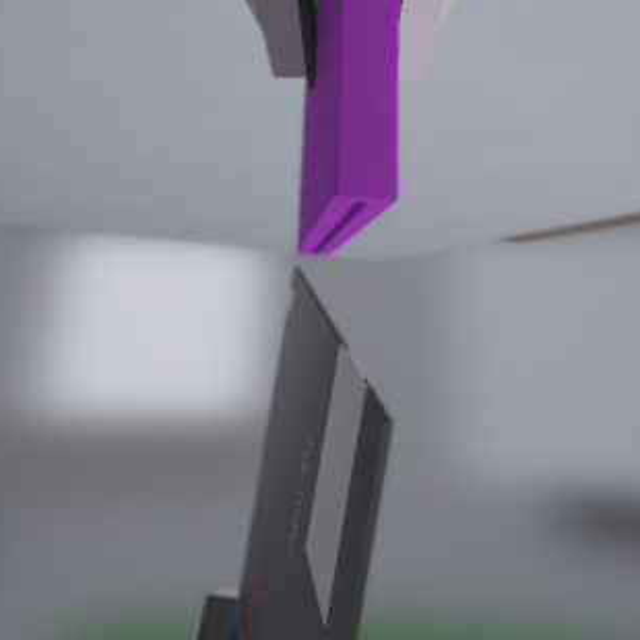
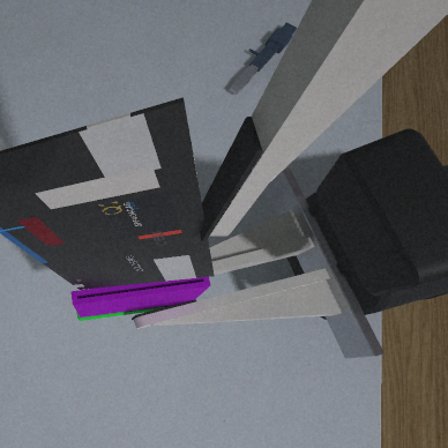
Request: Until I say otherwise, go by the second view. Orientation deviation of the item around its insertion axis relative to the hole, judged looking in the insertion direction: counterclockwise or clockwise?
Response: clockwise
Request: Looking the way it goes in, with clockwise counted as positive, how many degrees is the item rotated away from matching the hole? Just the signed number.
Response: +7
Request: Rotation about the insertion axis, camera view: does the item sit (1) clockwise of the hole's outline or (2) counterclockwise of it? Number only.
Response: 1
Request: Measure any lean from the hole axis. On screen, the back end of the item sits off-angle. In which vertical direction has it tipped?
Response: Up
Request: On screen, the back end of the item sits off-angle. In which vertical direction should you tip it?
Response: Down
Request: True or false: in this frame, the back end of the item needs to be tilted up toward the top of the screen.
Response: False
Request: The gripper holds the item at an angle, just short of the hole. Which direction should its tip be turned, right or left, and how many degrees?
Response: Left, 18 degrees
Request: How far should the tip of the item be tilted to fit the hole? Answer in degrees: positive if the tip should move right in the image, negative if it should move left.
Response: -18°
